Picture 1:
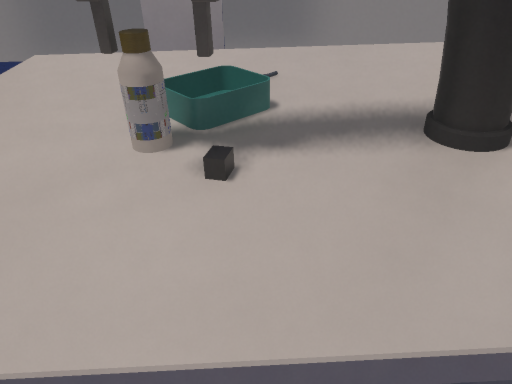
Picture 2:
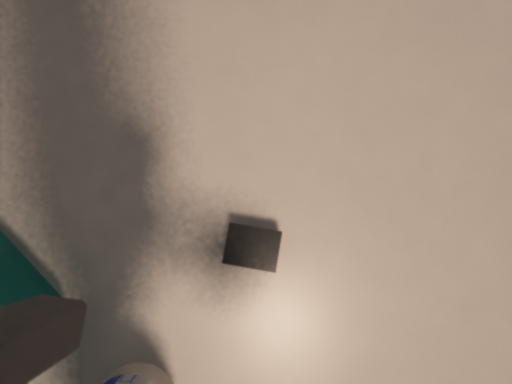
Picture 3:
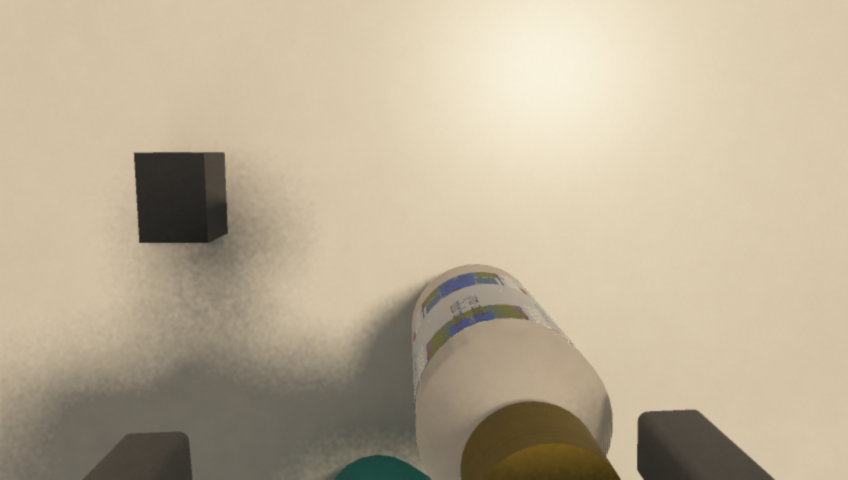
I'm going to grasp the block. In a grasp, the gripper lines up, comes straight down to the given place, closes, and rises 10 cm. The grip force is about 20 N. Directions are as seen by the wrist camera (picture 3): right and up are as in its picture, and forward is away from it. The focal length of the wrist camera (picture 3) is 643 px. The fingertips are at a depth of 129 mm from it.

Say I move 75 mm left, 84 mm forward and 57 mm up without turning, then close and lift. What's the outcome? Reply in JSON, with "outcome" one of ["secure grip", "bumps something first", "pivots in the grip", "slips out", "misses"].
{"outcome": "secure grip"}

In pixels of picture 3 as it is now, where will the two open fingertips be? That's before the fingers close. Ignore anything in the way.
(57, 200) and (327, 191)

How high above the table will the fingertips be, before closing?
8 mm
